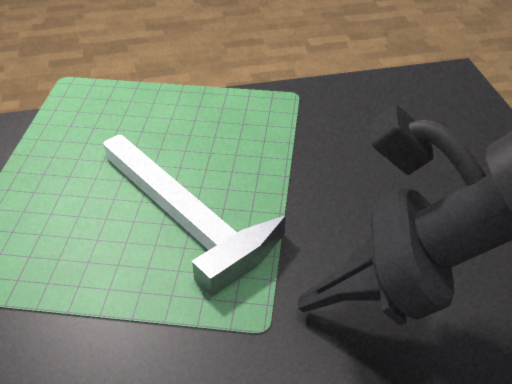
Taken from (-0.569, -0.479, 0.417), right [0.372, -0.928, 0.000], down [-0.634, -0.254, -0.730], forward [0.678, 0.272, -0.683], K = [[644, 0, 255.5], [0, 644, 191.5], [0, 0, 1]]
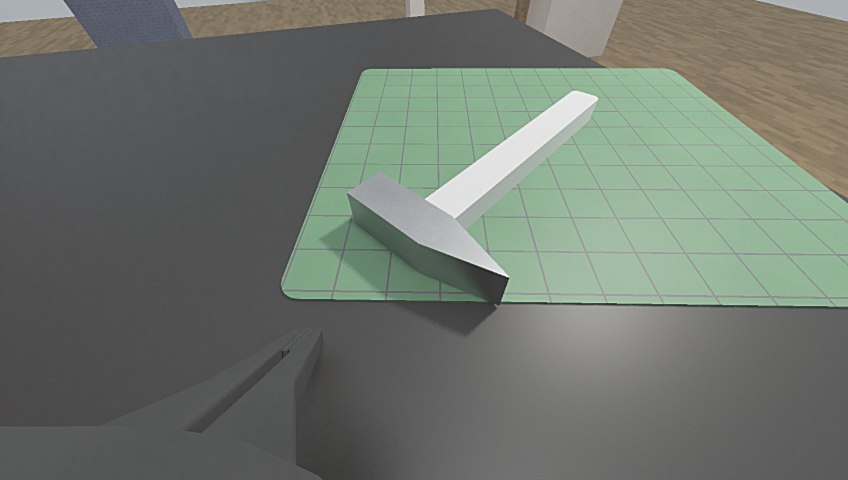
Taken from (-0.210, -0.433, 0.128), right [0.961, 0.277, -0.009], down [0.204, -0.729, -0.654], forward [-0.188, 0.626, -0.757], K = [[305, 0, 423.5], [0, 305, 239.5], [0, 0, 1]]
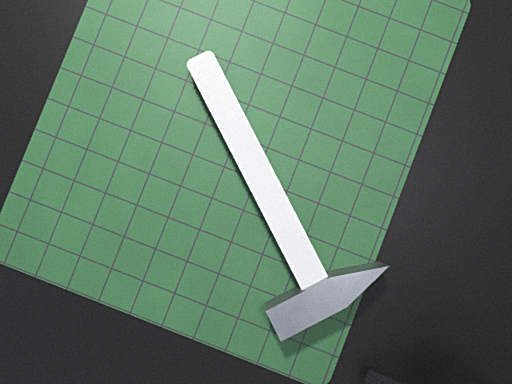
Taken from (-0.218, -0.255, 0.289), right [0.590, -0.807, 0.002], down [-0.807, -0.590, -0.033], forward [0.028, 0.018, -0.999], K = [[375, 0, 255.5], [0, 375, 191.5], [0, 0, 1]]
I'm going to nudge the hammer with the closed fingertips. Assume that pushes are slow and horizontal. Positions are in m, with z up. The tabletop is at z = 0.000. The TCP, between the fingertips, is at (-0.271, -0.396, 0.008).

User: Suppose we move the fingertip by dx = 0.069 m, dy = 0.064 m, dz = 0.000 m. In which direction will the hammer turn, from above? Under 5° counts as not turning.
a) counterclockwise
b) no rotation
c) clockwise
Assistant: a

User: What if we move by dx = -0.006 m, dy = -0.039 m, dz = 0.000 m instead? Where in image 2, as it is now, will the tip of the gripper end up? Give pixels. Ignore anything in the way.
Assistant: (231, 440)

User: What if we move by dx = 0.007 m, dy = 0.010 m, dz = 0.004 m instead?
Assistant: (333, 313)

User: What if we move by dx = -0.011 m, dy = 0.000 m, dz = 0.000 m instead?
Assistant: (286, 329)
